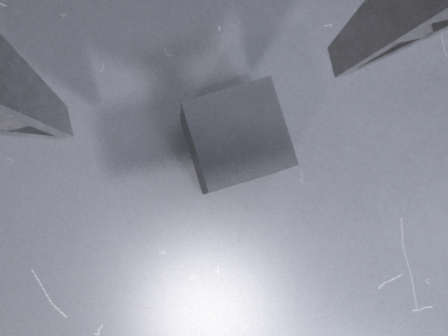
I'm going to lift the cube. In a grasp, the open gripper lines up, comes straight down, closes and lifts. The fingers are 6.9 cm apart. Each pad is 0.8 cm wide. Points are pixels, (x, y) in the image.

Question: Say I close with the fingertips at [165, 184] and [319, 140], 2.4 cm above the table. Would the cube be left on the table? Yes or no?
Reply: No
